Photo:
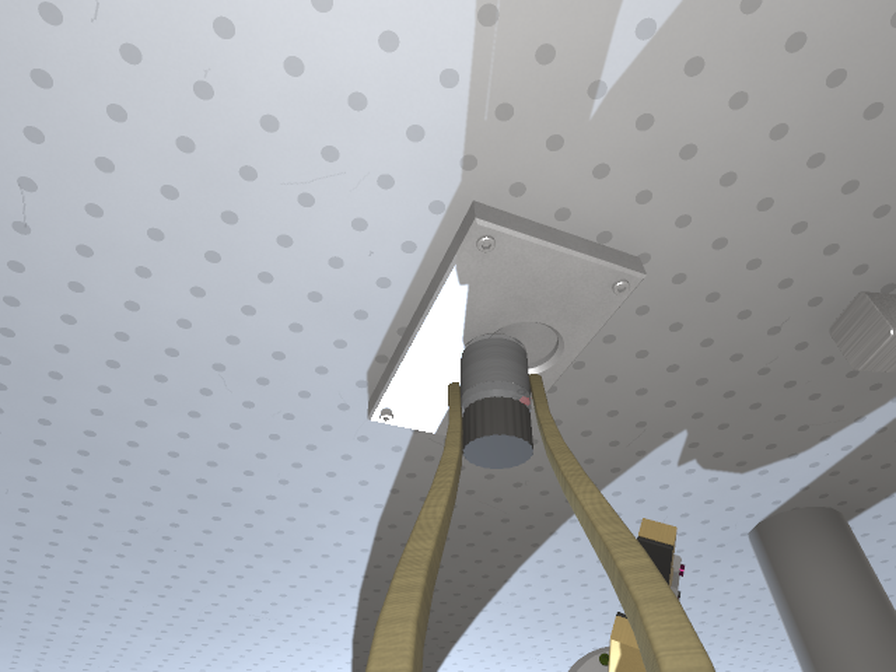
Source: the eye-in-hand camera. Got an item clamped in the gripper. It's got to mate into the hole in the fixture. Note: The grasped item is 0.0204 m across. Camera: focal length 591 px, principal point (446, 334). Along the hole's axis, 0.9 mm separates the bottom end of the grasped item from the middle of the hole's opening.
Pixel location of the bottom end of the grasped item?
(493, 349)
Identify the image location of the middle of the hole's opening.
(523, 350)
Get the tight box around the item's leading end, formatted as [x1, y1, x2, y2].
[467, 333, 519, 365]
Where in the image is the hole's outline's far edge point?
(526, 373)
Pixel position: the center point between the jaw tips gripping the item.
(494, 382)
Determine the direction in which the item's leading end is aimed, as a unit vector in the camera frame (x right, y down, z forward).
[0.02, -0.77, 0.64]
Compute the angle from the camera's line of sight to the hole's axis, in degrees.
48.6°
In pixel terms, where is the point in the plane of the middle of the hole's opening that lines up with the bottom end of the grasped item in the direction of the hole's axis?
(493, 347)
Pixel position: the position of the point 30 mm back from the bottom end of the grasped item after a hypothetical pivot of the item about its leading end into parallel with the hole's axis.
(503, 429)
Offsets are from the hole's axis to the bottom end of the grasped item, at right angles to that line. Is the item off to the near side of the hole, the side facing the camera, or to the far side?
near
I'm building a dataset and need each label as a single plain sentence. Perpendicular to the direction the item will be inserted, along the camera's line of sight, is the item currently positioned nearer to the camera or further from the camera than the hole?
It is positioned nearer to the camera.
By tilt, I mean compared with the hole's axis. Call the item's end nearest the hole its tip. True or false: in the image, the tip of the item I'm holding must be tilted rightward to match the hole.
False
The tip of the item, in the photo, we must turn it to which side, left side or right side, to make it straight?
left
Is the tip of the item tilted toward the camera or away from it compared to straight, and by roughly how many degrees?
Toward the camera, 3.2°
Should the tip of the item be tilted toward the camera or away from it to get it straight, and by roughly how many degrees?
Away from the camera, 3.2°
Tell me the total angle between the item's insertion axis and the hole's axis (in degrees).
5.0°
